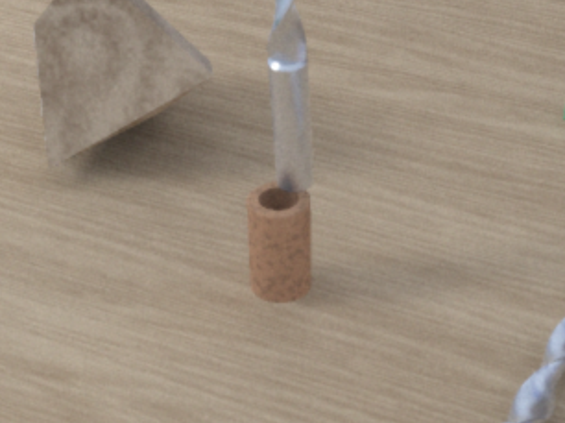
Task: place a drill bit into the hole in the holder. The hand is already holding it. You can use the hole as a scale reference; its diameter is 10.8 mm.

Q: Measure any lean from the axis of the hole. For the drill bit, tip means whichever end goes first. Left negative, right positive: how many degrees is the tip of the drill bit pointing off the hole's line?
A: 2°
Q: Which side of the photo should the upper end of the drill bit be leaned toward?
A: The right.
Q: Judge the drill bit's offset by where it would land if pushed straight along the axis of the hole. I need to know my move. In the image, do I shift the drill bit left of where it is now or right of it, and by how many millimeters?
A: Left of it, 4.6 mm
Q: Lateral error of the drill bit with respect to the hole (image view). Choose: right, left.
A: Right
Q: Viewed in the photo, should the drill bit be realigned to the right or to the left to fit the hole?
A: Left
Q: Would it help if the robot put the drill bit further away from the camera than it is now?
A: No
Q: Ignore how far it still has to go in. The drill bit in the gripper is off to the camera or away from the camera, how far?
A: Away from the camera, 6.3 mm.
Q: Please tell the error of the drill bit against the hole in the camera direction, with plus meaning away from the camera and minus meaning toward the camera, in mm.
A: +6.3 mm
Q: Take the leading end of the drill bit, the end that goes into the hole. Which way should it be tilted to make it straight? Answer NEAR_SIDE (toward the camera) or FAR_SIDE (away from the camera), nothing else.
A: NEAR_SIDE
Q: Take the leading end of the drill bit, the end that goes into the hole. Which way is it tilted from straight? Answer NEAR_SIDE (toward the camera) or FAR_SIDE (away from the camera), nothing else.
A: FAR_SIDE
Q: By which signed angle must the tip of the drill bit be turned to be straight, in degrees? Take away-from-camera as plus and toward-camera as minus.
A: -3°
